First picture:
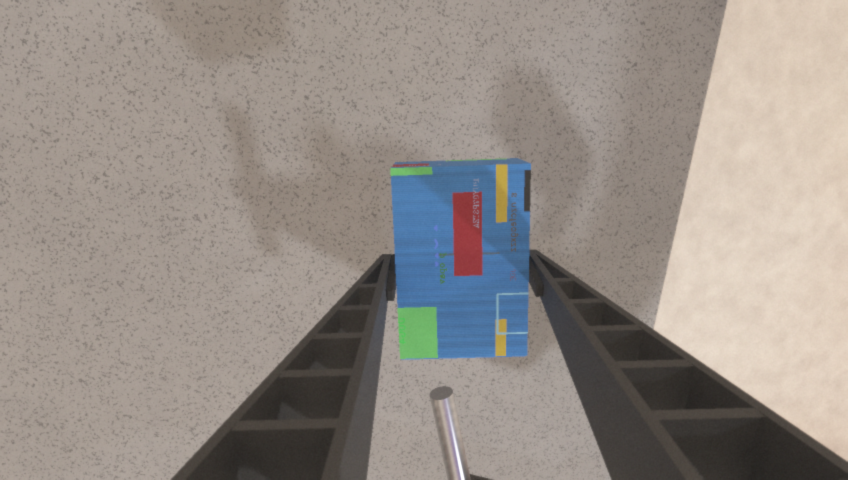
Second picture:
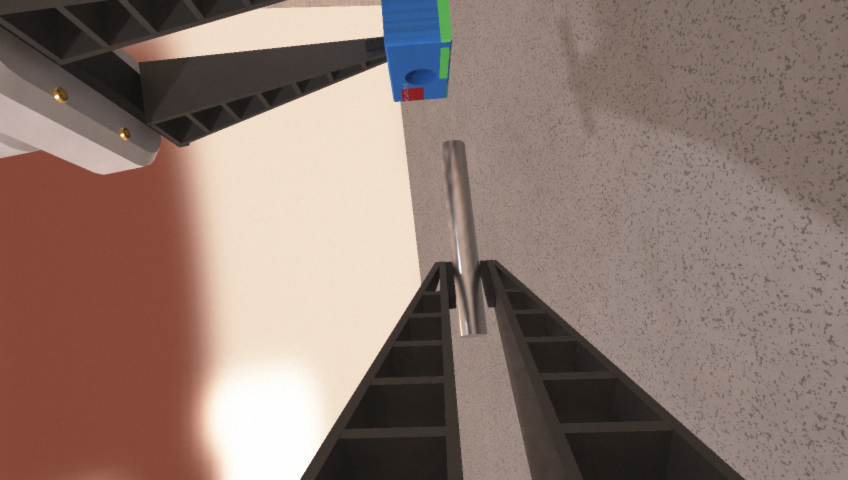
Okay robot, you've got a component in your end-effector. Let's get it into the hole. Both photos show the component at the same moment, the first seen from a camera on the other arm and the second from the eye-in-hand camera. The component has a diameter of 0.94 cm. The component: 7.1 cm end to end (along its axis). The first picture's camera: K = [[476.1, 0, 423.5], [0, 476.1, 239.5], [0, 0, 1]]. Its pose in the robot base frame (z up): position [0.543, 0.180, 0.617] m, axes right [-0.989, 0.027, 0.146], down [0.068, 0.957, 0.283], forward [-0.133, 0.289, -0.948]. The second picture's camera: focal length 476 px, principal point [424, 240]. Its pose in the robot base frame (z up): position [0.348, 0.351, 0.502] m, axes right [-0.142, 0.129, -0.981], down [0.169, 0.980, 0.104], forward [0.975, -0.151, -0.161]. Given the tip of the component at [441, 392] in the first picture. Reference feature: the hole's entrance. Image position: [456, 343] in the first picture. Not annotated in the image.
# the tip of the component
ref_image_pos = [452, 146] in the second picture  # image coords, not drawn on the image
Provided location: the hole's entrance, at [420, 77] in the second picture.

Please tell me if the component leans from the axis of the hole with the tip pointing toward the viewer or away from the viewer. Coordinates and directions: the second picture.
Away
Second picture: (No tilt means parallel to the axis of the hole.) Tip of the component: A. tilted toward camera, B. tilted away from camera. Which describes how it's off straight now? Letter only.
B
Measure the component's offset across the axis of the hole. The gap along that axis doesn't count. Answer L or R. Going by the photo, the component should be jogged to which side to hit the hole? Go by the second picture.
L
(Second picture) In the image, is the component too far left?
No
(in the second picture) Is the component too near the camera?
No
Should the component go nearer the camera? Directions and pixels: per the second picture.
Yes
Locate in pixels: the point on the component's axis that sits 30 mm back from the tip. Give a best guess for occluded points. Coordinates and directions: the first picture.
[454, 457]
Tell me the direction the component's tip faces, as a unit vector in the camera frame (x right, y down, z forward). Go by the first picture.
[-0.19, -0.95, -0.24]
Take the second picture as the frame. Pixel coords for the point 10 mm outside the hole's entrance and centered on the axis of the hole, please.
[422, 102]
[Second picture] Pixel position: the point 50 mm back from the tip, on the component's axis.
[466, 274]
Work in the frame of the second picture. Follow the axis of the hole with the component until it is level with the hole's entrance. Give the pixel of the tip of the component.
[446, 82]
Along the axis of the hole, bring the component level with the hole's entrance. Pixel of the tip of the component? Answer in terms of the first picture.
[439, 331]
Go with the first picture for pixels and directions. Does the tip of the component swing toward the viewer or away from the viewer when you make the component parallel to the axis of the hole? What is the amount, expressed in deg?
Away, 0.5°
